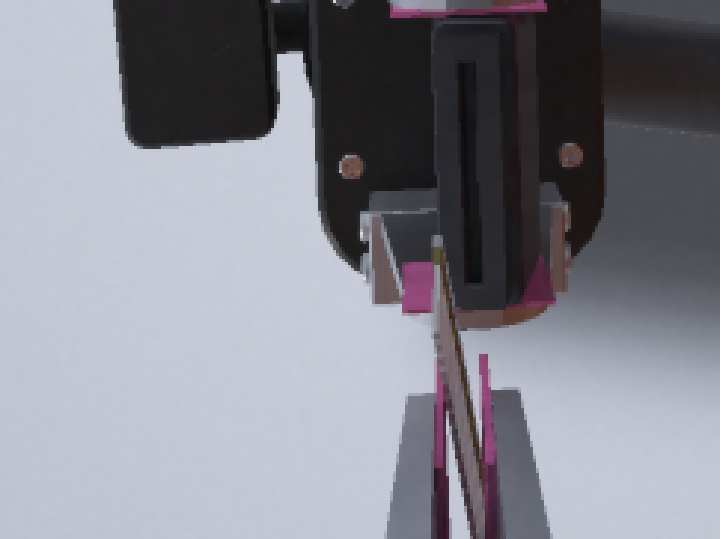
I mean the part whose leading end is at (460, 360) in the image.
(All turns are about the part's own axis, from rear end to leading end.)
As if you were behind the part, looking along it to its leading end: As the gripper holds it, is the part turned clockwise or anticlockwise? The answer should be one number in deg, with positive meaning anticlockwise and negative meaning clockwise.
+8
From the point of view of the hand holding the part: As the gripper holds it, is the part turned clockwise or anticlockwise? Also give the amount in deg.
anticlockwise, 8°
